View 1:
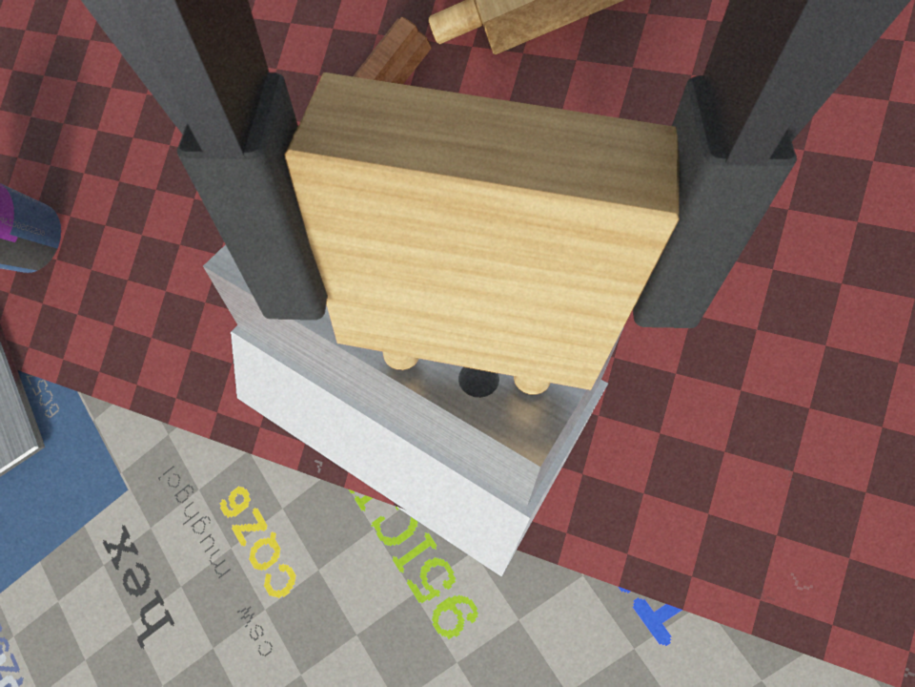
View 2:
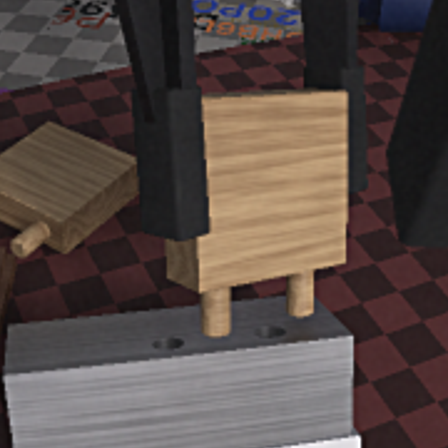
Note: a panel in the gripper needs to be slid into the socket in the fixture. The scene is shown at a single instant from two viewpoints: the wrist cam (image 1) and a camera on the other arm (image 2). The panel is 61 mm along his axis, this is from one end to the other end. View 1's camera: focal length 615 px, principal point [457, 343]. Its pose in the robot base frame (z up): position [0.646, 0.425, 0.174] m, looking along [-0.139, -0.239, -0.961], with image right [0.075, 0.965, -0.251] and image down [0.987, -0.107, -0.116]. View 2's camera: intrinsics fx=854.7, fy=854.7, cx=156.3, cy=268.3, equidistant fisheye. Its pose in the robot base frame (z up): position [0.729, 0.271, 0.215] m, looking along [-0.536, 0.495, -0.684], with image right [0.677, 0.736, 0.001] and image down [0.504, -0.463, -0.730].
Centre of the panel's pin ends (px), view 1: [466, 366]
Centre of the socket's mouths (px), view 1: [425, 348]
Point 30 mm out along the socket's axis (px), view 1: [416, 263]
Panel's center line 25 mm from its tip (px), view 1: [472, 299]
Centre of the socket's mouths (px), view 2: [219, 337]
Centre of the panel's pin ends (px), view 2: [259, 322]
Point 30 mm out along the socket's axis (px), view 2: [214, 228]
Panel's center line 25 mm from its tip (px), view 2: [259, 231]
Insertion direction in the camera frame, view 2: [0.07, 0.96, 0.28]
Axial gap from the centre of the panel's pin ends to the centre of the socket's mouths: 3.1 mm
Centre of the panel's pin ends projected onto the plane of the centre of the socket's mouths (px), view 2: [259, 333]
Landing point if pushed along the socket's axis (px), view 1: [466, 373]
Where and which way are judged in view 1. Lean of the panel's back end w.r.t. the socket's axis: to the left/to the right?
Right
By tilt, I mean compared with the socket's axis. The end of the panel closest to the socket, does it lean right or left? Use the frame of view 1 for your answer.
It leans left.
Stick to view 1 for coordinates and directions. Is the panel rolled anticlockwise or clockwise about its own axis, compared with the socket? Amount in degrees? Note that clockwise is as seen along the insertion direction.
22 degrees anticlockwise
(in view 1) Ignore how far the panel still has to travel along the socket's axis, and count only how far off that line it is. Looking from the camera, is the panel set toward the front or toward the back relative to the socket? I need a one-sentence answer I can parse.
It is set toward the front.
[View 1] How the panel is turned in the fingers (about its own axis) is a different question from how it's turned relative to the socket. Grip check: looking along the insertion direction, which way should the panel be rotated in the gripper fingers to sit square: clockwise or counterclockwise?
Counterclockwise
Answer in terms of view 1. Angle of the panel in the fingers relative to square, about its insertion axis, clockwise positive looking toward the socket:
+9°
